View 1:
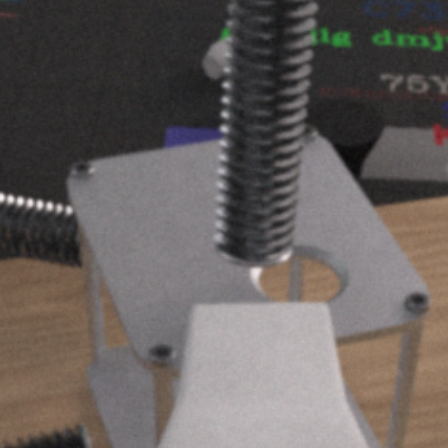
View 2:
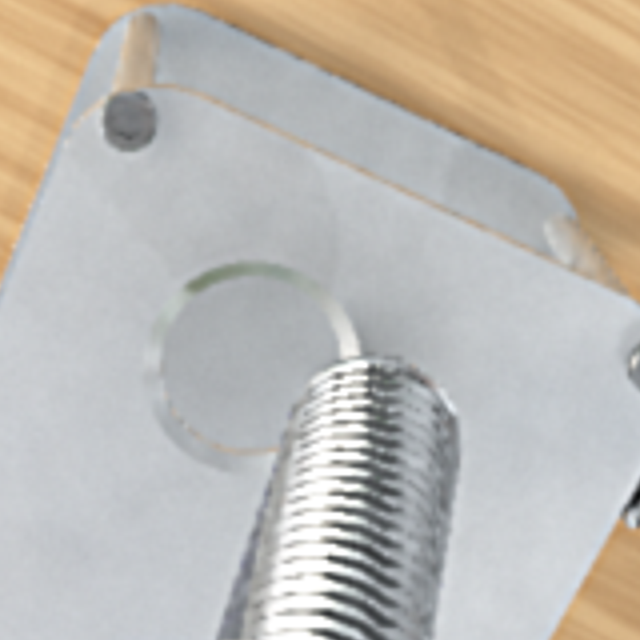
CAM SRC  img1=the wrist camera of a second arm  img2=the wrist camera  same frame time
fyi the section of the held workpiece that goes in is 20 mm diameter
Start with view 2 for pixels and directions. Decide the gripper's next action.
Tilt the held workpiece's back end 11 degrees right and 4 degrees to the near side, pivoting on its tip. Move the held workpiece 13 mm left and 6 mm to the near side. Then slide it straight in.
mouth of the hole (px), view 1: (300, 275)
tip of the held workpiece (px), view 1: (252, 251)
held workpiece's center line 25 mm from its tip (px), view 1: (260, 154)
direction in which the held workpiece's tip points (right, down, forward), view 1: [-0.08, 0.80, 0.59]
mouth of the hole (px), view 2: (251, 371)
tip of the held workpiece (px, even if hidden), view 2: (375, 434)
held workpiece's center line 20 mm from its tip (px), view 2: (356, 513)
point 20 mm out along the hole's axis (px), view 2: (256, 423)
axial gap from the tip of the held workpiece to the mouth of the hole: 12 mm
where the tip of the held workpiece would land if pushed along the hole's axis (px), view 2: (367, 401)
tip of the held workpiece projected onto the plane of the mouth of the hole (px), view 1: (251, 290)
